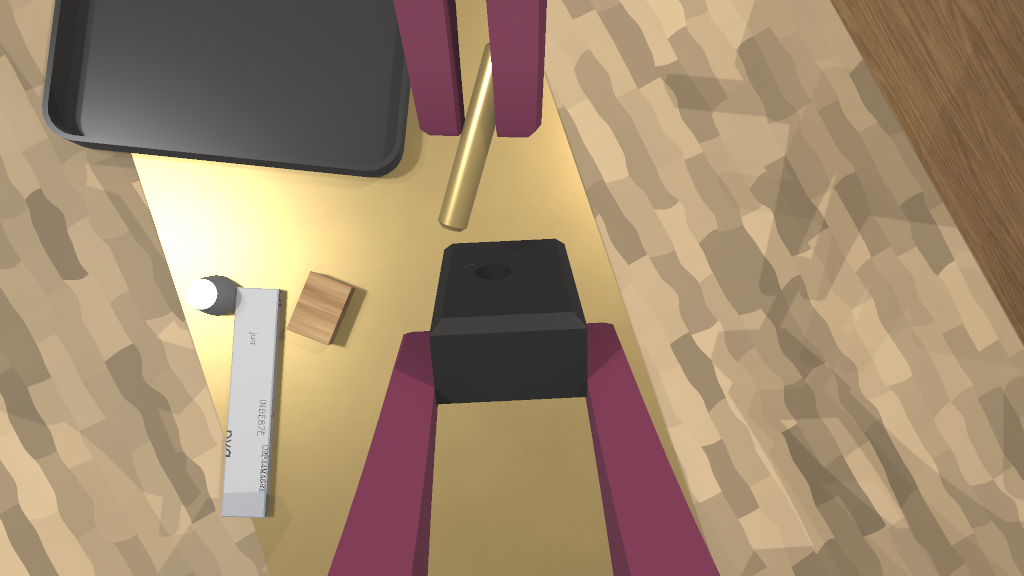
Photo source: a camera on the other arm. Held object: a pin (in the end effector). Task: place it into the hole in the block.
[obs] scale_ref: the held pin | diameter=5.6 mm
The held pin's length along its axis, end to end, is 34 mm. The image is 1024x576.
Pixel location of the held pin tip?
[451, 228]
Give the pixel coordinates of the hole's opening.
[493, 271]
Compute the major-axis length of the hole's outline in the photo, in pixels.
38 px
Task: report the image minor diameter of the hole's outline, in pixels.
15 px
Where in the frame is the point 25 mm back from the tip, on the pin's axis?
[487, 96]
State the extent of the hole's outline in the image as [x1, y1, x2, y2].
[474, 264, 512, 279]
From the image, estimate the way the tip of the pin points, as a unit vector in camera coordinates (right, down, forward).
[-0.28, 0.93, 0.24]
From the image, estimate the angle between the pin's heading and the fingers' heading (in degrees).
25 degrees
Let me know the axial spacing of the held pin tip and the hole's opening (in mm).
9.8 mm
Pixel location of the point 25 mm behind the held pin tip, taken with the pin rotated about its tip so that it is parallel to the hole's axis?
[439, 91]
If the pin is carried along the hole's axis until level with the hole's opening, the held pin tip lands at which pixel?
[455, 276]
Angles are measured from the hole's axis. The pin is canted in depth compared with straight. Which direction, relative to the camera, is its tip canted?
Toward the camera
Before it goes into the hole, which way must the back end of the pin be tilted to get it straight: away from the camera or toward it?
The back end must be tilted 9° toward the camera.
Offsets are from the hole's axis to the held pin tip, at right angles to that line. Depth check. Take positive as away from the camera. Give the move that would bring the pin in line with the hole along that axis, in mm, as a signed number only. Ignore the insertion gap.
+0.8
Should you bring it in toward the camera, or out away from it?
Out away from it
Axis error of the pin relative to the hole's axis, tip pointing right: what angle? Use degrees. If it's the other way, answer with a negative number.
-20
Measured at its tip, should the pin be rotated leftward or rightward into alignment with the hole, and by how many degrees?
Rightward, 20°
